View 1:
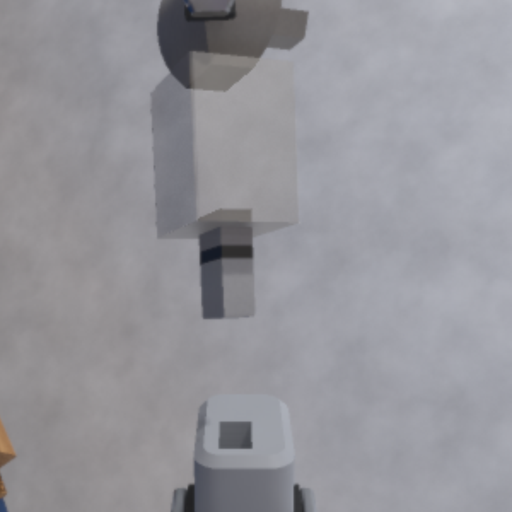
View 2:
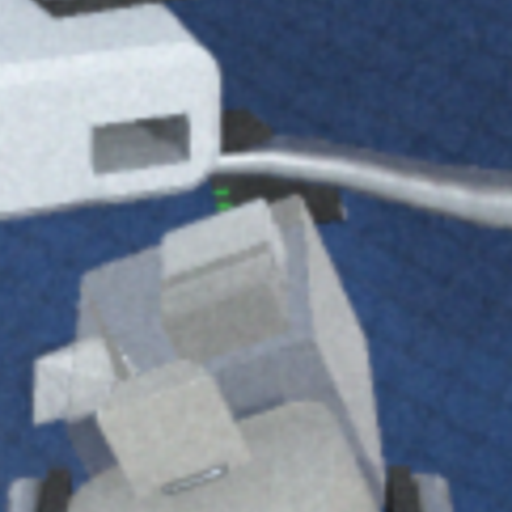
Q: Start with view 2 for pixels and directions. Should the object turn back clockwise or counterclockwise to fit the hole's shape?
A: clockwise
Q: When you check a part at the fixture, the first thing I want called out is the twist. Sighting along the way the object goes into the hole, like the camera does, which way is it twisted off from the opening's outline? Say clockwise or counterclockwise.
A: counterclockwise
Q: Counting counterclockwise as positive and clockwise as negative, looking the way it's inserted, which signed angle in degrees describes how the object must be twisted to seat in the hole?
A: -22°
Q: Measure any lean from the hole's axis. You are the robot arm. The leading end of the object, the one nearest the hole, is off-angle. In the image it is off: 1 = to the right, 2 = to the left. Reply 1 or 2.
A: 1
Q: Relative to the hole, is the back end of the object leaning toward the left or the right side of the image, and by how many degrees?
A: Toward the left side, 18 degrees
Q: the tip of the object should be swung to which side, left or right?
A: left
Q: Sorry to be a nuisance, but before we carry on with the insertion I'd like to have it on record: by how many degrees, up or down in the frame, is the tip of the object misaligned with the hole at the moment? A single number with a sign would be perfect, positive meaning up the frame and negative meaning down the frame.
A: +2°
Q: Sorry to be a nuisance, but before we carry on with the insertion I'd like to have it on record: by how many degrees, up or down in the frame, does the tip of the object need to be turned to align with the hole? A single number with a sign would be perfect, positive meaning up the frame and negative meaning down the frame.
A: -2°
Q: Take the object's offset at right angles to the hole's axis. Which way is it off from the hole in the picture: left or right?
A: Right
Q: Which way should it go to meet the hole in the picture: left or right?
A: Left
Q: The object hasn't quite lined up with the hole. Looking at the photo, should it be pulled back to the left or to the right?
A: It should be pulled back to the left.
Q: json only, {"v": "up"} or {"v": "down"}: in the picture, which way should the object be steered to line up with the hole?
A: {"v": "up"}
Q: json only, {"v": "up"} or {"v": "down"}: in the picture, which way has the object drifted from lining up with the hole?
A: {"v": "down"}
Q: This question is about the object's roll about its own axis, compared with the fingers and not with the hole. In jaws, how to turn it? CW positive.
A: +22°
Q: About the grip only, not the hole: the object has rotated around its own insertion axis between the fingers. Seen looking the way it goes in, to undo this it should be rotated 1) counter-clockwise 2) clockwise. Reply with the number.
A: 2
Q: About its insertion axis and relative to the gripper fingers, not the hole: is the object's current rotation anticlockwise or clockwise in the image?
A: anticlockwise
